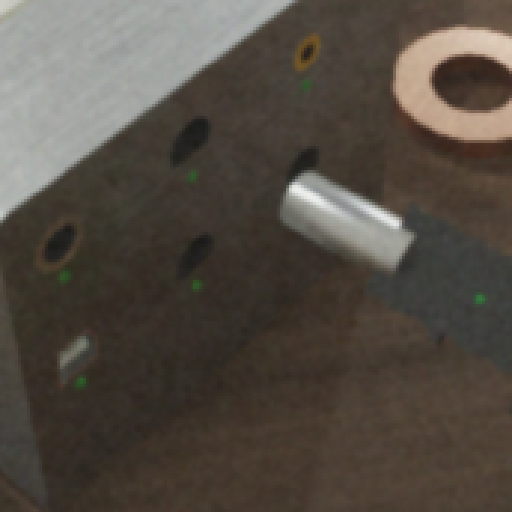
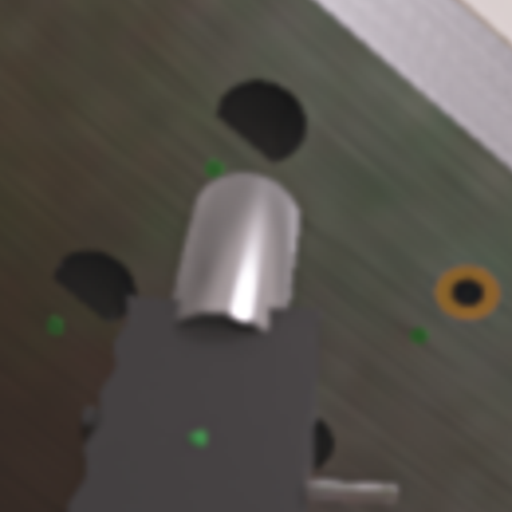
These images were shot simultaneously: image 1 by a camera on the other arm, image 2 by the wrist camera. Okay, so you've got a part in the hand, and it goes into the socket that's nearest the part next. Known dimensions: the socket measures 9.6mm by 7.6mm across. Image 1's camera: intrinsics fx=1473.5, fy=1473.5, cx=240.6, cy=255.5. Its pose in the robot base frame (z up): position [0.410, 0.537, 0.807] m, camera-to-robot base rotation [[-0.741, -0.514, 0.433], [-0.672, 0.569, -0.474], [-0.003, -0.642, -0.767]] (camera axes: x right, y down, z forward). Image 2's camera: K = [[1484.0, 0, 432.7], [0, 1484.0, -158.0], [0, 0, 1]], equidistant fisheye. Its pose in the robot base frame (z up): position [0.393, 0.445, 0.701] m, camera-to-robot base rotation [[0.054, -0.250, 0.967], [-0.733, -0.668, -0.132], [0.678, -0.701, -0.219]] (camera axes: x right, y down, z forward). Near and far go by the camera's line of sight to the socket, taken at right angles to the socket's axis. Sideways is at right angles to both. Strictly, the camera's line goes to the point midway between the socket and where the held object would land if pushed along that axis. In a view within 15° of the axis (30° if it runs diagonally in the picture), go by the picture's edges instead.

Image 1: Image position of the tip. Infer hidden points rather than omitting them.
[297, 197]

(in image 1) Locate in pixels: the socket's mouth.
[190, 143]

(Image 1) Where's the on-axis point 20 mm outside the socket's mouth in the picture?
[284, 205]

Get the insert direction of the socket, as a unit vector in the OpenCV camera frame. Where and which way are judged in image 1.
[-0.74, -0.51, 0.43]

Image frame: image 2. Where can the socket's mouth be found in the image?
[261, 122]

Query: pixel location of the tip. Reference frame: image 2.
[246, 215]

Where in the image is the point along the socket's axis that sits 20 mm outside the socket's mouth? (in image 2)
[225, 216]

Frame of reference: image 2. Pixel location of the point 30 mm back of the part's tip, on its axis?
[206, 438]

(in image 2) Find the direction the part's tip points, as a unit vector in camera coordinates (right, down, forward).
[-0.01, -0.31, 0.95]

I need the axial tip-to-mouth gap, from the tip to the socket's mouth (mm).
21.8 mm

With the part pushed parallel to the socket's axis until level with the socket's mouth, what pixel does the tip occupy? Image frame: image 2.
[283, 112]

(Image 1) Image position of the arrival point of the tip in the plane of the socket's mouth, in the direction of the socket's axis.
[193, 129]

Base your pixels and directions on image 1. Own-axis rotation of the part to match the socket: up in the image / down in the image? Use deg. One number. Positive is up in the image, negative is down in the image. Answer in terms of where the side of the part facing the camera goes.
39

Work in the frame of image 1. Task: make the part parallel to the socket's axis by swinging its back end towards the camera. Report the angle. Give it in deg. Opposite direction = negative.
3

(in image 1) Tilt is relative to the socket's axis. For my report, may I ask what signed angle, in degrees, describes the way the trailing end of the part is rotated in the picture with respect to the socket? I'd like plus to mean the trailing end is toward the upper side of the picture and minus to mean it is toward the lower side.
+4°

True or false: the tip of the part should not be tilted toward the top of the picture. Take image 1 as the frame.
False

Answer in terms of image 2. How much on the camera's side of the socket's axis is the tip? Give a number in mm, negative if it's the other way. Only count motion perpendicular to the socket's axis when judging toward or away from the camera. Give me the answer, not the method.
1.9
